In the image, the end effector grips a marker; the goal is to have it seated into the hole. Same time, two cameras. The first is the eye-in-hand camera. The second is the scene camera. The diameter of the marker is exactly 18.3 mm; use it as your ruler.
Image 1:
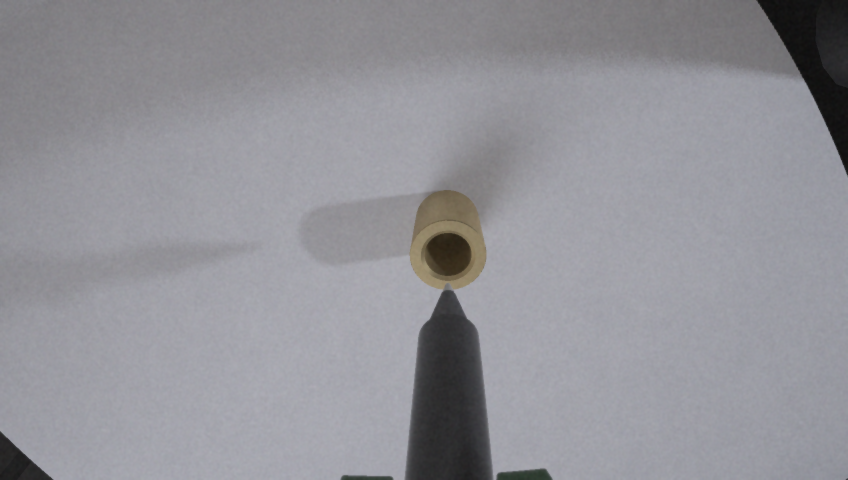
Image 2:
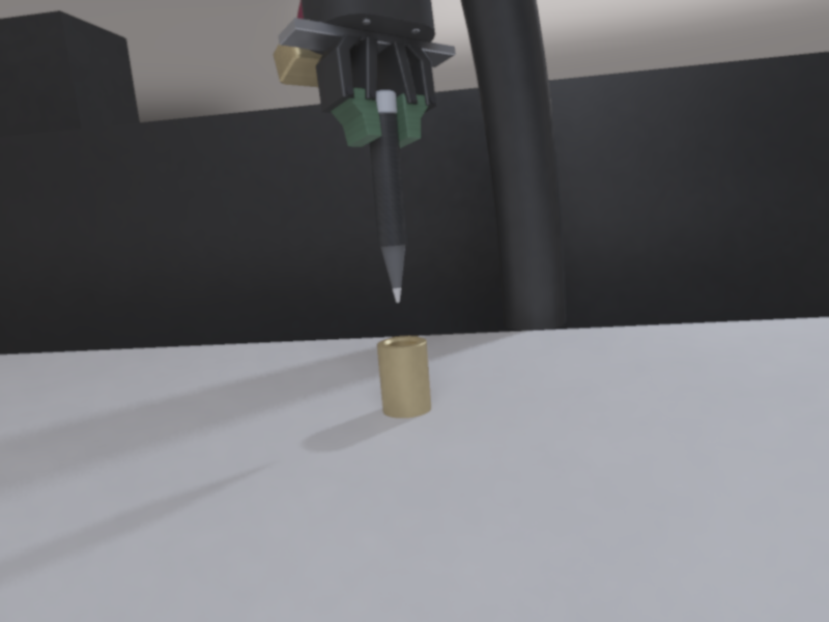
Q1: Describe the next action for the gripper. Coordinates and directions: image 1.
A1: It's lined up and straight, so push it straight in.
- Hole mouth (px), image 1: x=448, y=256
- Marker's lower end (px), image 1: x=448, y=284
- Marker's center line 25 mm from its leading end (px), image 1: x=448, y=320
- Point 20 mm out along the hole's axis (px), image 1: x=448, y=277
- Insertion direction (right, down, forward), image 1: [0.04, -0.38, 0.92]
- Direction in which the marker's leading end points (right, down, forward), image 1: [0.04, -0.38, 0.92]
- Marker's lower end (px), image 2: x=398, y=301
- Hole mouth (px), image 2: x=401, y=341
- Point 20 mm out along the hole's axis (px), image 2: x=399, y=311
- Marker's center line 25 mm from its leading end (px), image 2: x=394, y=263
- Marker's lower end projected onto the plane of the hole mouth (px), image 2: x=401, y=341
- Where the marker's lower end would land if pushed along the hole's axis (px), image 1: x=447, y=256
